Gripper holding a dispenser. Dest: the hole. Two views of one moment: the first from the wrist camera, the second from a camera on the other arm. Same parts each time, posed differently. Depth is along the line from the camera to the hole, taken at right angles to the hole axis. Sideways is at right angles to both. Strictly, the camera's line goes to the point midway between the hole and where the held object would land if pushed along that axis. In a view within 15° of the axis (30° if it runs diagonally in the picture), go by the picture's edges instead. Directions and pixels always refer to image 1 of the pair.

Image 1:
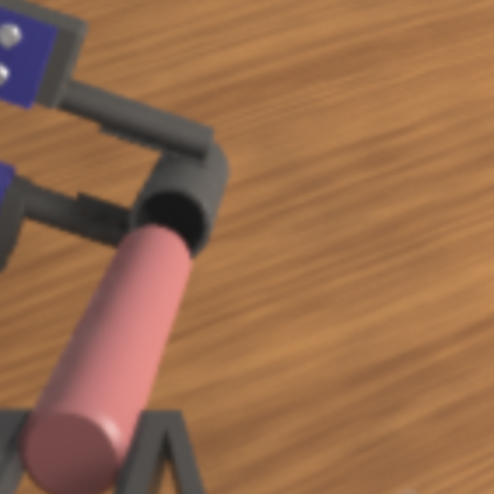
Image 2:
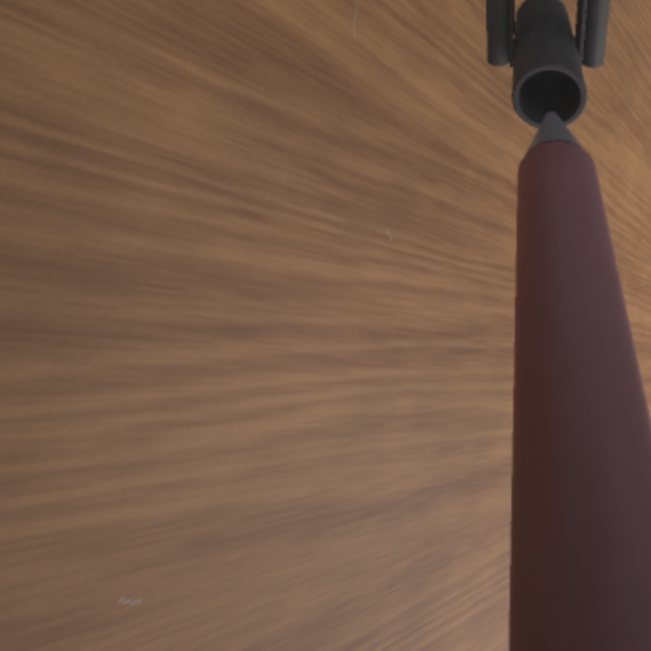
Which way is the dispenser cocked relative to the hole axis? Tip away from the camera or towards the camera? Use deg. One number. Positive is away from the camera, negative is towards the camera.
0

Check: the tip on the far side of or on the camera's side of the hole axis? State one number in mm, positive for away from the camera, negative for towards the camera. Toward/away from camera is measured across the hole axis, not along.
0.0

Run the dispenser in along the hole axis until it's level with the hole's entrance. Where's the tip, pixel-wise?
(169, 225)

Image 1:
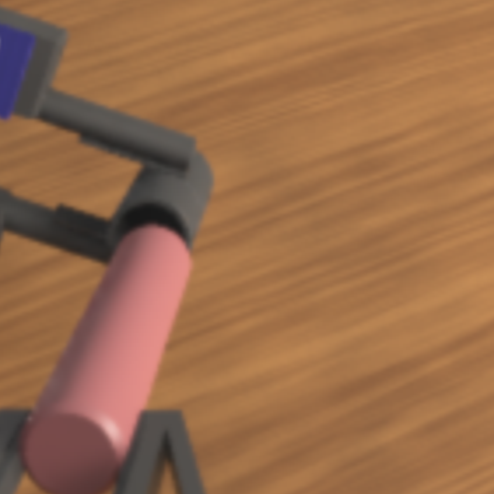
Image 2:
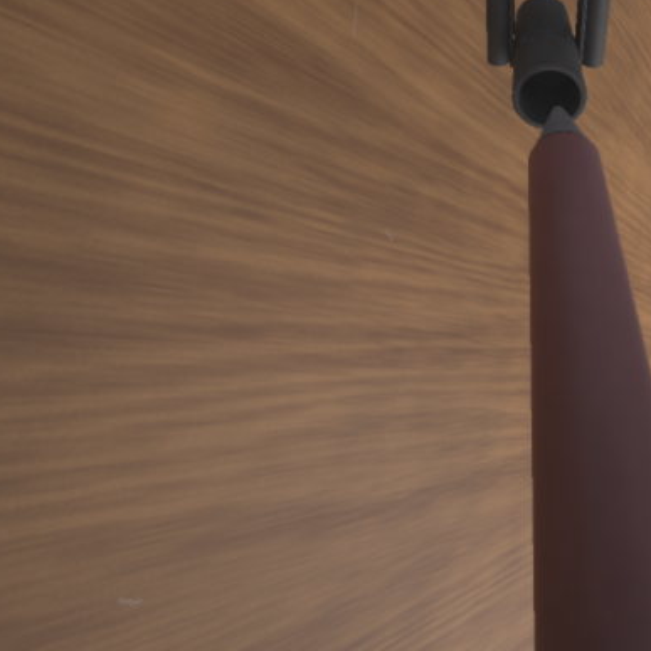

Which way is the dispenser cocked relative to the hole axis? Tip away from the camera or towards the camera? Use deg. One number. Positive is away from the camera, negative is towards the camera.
0

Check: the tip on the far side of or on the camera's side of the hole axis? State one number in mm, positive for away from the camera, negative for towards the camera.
-2.0

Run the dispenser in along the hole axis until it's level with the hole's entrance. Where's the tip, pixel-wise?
(165, 234)

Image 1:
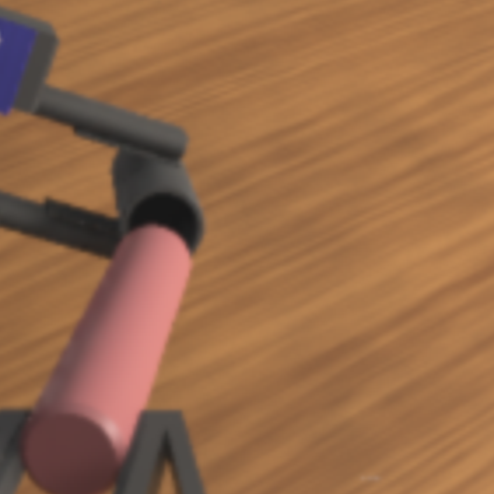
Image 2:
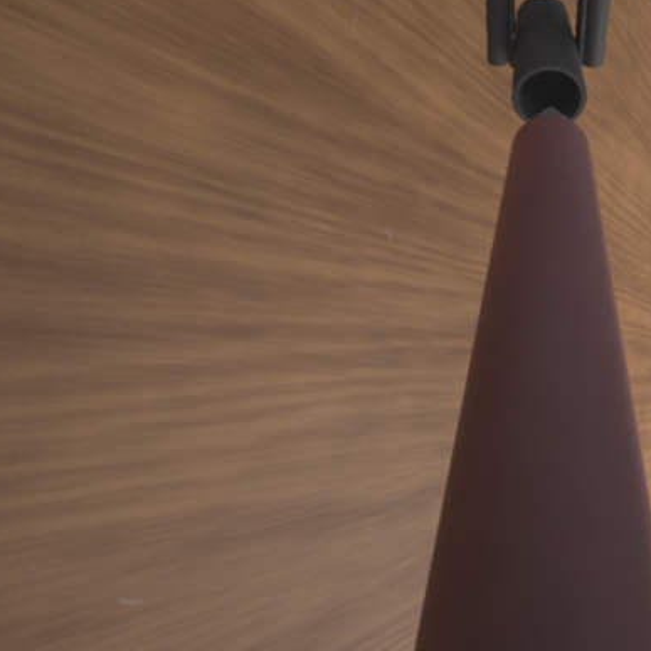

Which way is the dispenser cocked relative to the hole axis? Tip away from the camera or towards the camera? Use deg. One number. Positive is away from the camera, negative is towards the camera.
3

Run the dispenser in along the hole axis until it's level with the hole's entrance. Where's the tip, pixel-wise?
(162, 227)

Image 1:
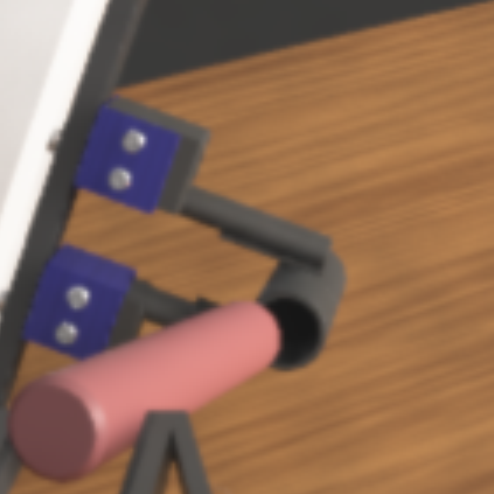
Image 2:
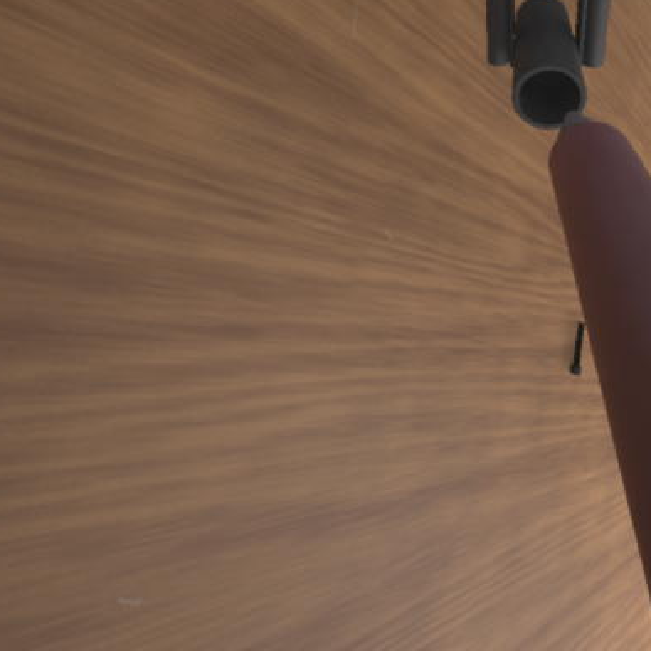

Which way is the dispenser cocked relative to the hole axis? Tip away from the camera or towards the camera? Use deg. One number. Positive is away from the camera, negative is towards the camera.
3

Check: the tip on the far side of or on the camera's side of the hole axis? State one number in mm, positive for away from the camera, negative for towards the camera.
-3.2

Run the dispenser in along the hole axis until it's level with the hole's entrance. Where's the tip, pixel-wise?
(277, 309)
